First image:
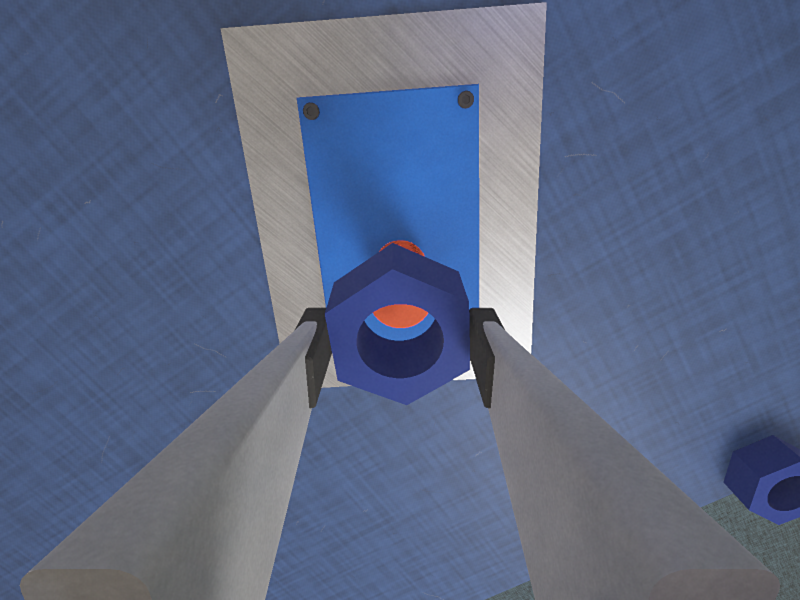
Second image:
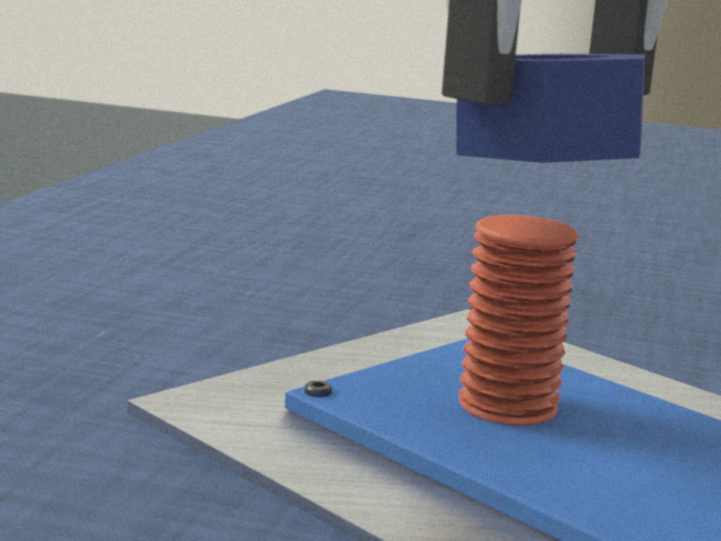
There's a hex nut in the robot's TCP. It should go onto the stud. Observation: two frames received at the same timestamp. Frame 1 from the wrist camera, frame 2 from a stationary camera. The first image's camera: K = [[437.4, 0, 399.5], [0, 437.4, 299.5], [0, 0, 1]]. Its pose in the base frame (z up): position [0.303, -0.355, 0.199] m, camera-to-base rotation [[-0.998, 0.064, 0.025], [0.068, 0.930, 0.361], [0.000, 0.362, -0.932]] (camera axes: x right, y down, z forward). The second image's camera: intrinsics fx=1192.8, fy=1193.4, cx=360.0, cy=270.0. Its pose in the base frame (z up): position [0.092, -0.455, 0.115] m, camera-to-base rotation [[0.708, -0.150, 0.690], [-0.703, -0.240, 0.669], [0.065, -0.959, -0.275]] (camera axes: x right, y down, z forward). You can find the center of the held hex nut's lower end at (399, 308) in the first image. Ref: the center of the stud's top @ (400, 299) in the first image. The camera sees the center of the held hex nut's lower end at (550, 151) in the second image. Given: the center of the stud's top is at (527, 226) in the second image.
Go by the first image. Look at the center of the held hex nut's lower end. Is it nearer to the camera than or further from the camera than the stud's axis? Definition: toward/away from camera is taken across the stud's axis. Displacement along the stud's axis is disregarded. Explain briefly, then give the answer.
The first image: leading end at (399, 308), stud at (400, 299)
The second image: leading end at (550, 151), stud at (527, 226)
Let g be the gap along the axis, d the offset away from the first image's camera, and s the offset to the right in the first image
s ≈ -0.4 mm
In the first image it looks 2.7 mm out along the axis: 0.36 g + 0.93 d = 2.7
In the second image it looks 17.0 mm out along the axis: 0.97 g + 0.15 d - 0.17 s = 17.0
Solving: g = 18.1 mm, d = -4.1 mm
Final answer: nearer
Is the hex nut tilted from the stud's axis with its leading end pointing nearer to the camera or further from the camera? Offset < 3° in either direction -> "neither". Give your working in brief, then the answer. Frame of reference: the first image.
If it were straight, the hex nut would be seen about 22° from end-on
It's seen about 28° from end-on
Its back end leans 28 - 22 = 6° further from the camera, so its leading end points nearer to the camera
Final answer: nearer
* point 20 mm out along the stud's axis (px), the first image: (400, 322)
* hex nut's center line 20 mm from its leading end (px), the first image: (400, 342)
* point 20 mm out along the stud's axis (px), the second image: (536, 138)
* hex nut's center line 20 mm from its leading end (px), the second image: (552, 58)
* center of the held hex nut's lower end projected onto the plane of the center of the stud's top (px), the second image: (542, 230)
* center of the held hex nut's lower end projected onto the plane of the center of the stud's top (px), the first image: (399, 289)
